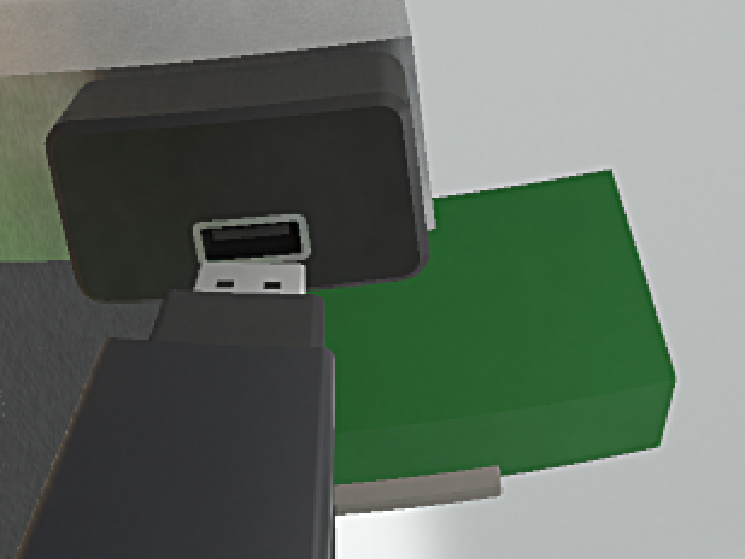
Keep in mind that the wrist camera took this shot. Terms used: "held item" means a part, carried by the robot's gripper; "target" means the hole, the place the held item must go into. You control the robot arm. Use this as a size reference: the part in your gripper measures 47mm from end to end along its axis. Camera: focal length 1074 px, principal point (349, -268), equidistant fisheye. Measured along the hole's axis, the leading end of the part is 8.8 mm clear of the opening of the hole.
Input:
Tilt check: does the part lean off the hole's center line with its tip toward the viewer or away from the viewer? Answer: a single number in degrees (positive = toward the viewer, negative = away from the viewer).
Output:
-1
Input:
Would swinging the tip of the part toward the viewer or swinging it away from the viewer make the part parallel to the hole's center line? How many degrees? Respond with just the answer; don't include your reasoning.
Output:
Toward, 1°
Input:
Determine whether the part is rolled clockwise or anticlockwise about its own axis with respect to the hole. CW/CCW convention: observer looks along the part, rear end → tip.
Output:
Clockwise
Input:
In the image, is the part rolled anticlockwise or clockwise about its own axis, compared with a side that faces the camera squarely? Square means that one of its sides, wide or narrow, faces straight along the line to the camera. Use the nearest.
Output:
Anticlockwise
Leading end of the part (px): (253, 278)
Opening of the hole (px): (251, 241)
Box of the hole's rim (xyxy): [199, 220, 303, 261]
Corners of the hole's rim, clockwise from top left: (199, 228), (298, 220), (303, 253), (206, 261)
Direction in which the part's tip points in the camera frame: [-0.01, 0.02, 1.00]
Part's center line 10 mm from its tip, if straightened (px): (245, 322)
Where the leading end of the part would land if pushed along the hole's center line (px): (258, 245)
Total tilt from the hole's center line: 1°
